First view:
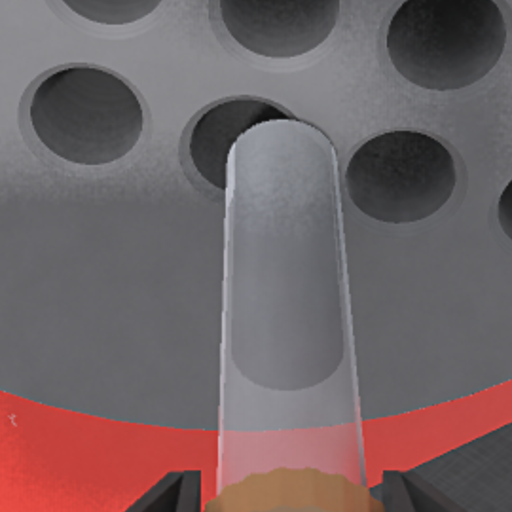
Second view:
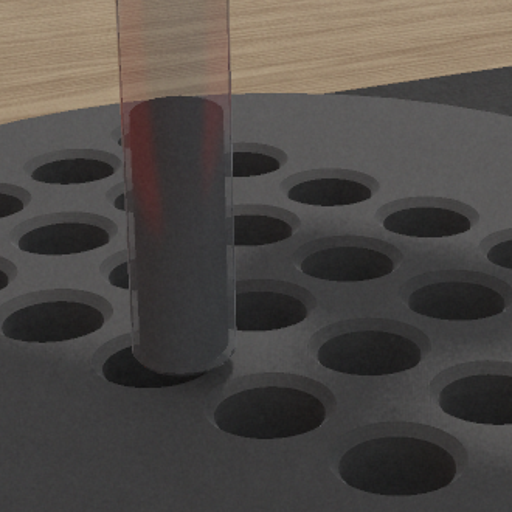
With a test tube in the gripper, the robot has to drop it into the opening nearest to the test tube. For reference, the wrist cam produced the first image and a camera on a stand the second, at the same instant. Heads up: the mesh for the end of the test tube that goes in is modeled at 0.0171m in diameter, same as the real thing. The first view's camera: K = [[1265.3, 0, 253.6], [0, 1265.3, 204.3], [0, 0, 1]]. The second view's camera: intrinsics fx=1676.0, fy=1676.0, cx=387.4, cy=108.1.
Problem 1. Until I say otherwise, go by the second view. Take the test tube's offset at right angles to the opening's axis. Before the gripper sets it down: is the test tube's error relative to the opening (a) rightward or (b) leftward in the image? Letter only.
a

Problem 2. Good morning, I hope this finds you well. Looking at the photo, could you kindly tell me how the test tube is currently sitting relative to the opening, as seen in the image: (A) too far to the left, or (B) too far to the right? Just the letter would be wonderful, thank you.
B

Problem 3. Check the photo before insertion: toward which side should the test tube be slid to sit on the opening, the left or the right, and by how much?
The left, 4.8 mm

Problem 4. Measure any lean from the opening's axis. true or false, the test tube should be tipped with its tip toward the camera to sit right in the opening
true

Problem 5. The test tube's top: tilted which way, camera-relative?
Toward the camera.

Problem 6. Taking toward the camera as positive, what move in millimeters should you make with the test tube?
-3.3 mm

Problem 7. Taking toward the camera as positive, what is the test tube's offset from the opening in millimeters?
3.3 mm

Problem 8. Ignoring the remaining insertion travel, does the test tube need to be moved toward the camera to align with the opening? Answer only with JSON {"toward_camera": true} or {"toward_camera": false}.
{"toward_camera": false}
